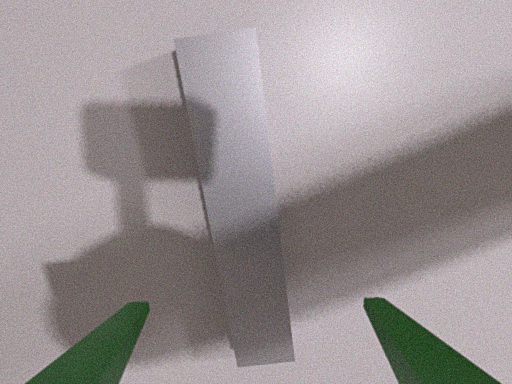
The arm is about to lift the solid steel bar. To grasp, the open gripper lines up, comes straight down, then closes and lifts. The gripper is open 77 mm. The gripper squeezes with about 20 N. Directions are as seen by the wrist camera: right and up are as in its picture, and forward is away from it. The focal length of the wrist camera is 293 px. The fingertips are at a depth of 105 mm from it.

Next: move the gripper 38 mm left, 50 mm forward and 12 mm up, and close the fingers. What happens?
A finger hits the solid steel bar on the way in.

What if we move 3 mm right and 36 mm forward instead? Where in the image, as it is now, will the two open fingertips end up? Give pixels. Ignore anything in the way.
(183, 276) and (343, 274)

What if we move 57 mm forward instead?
(186, 265) and (325, 262)

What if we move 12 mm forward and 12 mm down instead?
(160, 323) and (352, 320)

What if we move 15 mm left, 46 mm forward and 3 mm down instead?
(152, 277) and (301, 274)

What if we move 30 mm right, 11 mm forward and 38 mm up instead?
(236, 197) and (429, 194)

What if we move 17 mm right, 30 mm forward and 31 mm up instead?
(208, 213) and (376, 210)

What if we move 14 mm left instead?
(109, 305) and (323, 301)
